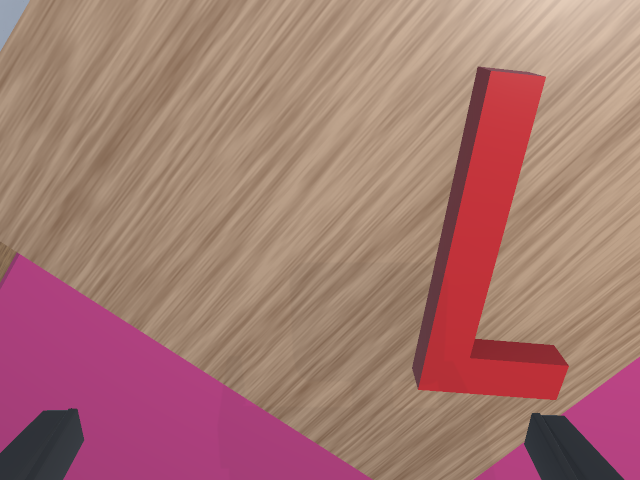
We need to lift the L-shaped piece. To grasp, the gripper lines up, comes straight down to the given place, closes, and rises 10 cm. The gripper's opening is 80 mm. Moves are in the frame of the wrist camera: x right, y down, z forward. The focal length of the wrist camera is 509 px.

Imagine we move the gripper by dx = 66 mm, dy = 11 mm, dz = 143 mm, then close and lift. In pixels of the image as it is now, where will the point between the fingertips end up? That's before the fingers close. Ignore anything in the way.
(458, 337)

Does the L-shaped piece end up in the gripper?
No.

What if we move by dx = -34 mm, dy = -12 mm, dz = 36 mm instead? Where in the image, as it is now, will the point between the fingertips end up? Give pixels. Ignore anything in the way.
(174, 326)

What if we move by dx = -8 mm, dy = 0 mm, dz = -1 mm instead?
(258, 427)

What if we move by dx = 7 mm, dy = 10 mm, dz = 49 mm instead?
(337, 397)

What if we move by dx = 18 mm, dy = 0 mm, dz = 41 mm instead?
(381, 367)

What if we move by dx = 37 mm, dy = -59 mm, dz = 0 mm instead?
(513, 96)

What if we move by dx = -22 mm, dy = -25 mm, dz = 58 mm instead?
(238, 268)
